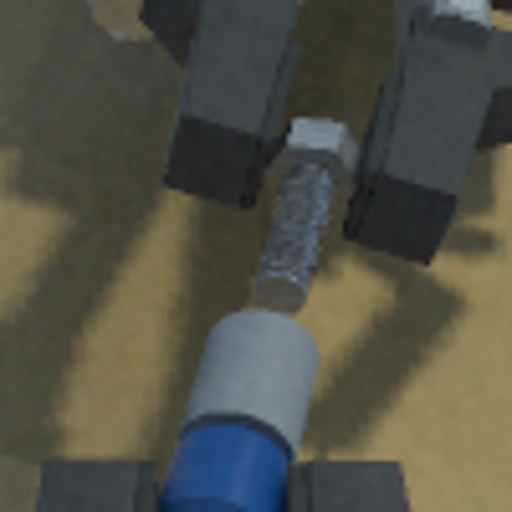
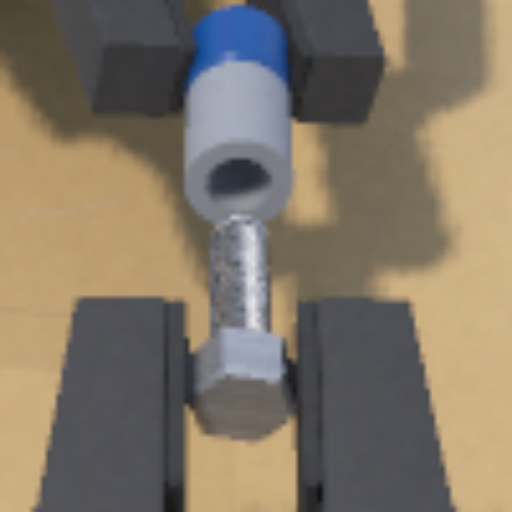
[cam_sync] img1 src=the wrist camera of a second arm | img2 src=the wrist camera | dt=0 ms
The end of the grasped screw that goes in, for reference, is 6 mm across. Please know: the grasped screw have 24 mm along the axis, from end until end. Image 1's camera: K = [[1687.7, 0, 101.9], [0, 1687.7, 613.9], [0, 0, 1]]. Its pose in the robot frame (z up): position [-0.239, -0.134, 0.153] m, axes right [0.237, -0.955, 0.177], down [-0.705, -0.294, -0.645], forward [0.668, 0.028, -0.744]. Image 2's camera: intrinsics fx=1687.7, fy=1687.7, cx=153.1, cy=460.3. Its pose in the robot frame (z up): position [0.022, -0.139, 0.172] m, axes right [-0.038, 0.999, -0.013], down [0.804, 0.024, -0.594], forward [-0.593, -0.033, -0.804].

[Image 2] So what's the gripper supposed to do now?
It's lined up and straight, so slide it straight in.
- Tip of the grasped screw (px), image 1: (278, 296)
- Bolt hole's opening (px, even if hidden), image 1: (263, 352)
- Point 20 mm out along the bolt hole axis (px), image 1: (298, 224)
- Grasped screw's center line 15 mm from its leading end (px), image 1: (303, 203)
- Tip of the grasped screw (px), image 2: (239, 238)
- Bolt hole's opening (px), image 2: (239, 185)
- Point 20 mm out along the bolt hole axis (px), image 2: (240, 315)
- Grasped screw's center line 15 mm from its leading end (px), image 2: (241, 340)
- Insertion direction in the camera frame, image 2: [0.03, -0.74, 0.68]
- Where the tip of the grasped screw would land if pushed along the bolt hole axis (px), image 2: (239, 185)
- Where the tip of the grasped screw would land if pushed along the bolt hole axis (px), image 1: (263, 352)
